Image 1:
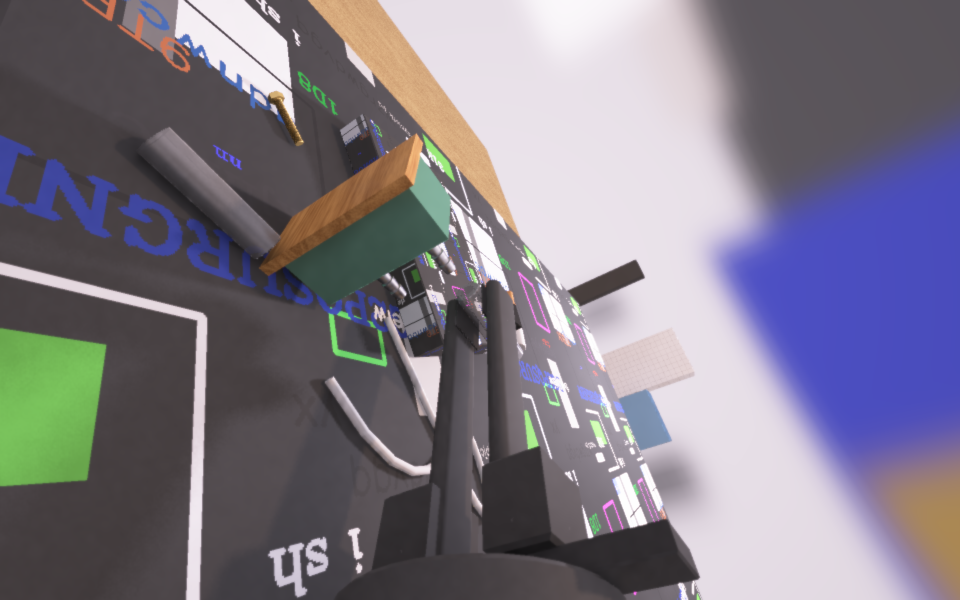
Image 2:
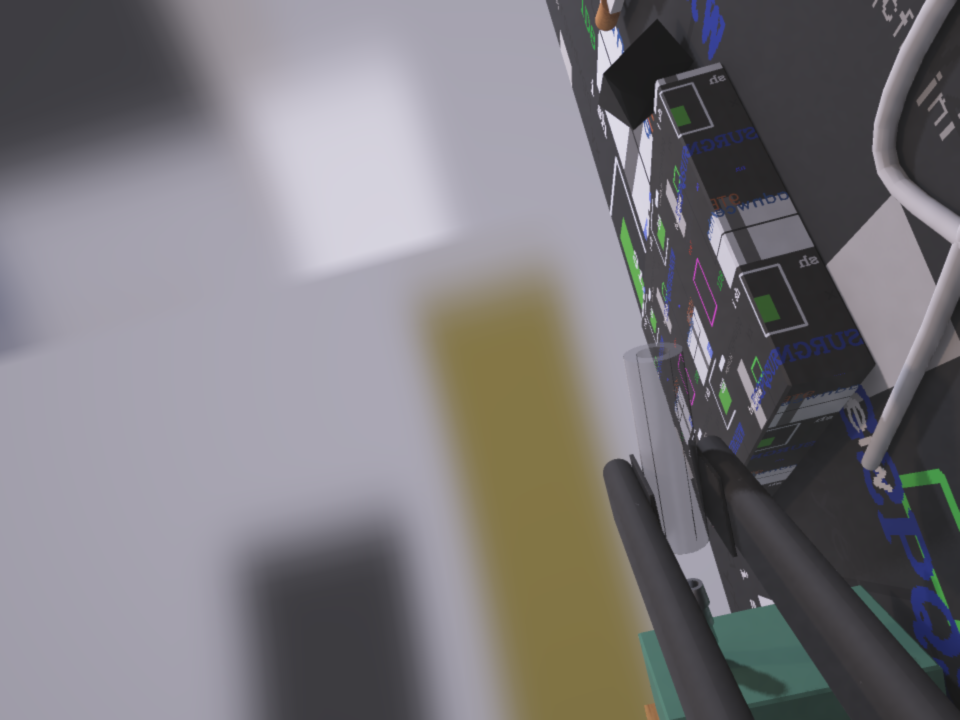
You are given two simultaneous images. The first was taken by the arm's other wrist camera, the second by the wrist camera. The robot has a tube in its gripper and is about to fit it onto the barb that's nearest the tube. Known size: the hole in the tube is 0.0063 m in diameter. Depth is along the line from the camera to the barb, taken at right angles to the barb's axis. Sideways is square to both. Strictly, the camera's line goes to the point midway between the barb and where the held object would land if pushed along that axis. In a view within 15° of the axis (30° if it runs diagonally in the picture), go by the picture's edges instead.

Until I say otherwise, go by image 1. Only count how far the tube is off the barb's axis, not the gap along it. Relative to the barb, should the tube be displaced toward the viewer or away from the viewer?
Away from the viewer

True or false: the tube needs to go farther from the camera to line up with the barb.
True

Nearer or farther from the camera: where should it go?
farther

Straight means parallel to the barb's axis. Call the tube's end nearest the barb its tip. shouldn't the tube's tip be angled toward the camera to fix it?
yes

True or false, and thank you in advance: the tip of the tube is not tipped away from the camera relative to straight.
False

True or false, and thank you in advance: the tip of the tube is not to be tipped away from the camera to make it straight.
True

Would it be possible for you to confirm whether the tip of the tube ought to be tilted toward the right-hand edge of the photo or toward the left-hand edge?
It ought to be tilted toward the left-hand edge.

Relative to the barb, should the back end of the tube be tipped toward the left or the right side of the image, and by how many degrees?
Toward the right side, 4 degrees

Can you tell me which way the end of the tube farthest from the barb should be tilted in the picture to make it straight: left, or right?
Right
